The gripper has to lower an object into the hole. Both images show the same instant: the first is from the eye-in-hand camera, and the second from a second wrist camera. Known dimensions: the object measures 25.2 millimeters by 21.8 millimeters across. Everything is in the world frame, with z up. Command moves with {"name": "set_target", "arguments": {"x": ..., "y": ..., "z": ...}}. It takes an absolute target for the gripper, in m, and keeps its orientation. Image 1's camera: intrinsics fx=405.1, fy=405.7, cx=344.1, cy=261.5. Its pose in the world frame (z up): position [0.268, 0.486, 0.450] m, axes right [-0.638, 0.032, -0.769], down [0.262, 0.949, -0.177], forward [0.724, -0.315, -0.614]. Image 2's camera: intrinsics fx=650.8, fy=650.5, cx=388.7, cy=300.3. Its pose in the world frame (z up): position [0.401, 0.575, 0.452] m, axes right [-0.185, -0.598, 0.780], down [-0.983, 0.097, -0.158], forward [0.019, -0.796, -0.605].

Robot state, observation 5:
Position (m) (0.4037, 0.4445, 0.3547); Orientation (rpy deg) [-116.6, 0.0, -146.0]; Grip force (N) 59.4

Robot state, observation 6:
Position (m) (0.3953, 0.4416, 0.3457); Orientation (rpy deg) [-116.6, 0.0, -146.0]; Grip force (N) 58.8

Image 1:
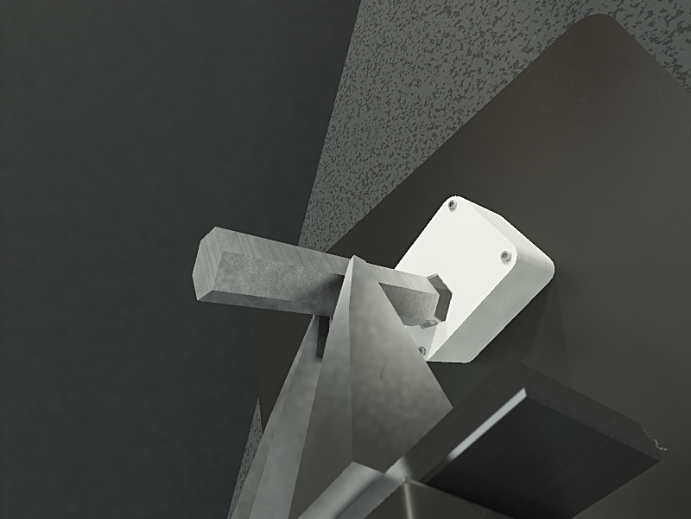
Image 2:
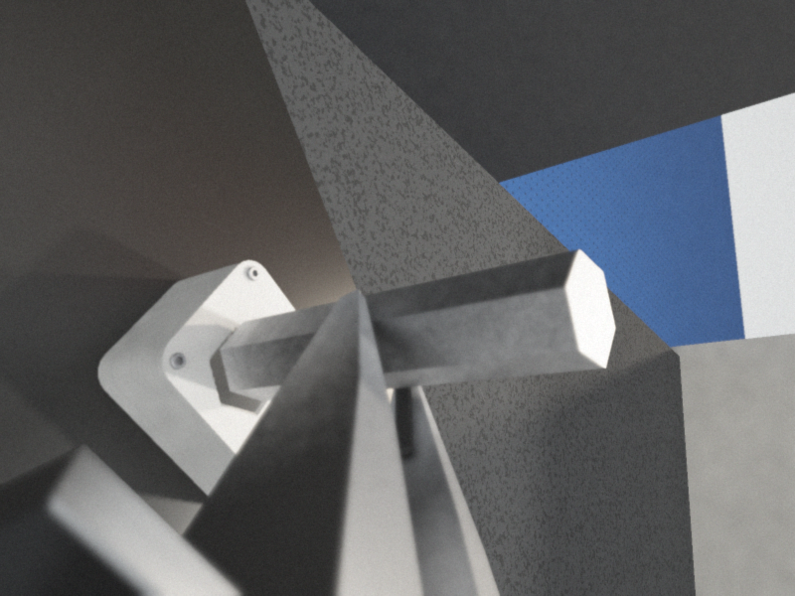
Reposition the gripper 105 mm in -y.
{"name": "set_target", "arguments": {"x": 0.3953, "y": 0.3366, "z": 0.3457}}
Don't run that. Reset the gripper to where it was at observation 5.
{"name": "set_target", "arguments": {"x": 0.4037, "y": 0.4445, "z": 0.3547}}
